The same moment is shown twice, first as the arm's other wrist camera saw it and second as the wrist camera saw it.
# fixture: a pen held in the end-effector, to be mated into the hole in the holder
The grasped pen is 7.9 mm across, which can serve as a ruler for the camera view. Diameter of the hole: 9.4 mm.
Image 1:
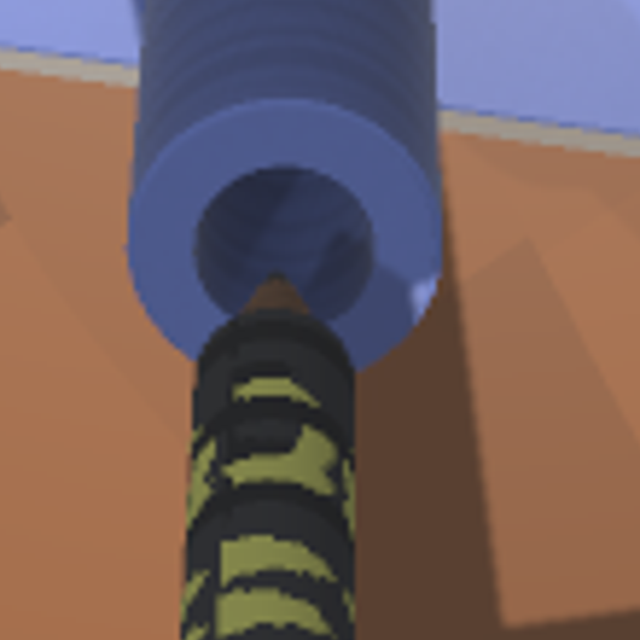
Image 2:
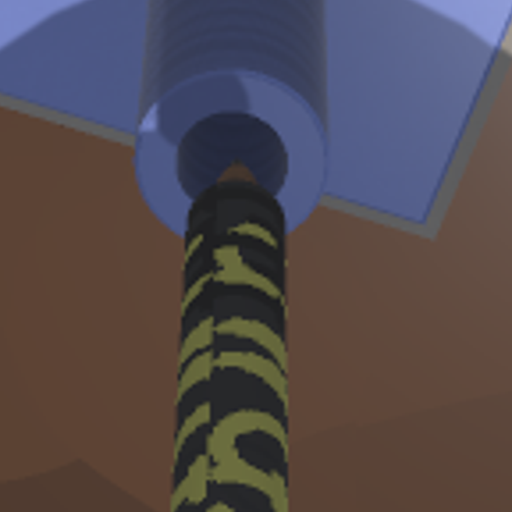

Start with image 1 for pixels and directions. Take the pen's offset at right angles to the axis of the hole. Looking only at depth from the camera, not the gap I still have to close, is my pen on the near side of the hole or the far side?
It's on the far side.
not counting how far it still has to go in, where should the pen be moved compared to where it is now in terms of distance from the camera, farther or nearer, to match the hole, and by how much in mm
nearer, 1 mm
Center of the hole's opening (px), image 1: (284, 251)
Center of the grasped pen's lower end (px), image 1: (277, 276)
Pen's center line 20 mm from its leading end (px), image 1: (271, 487)
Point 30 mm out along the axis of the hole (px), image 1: (278, 577)
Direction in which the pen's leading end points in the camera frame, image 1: [0.02, -0.70, 0.72]
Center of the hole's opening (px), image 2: (231, 164)
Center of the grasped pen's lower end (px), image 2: (237, 163)
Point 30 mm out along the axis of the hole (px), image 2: (225, 361)
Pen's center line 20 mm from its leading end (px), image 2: (234, 289)
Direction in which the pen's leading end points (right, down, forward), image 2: [0.02, -0.70, 0.72]
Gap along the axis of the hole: 1 mm
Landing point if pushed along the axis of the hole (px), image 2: (237, 156)
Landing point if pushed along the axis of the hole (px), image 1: (277, 265)
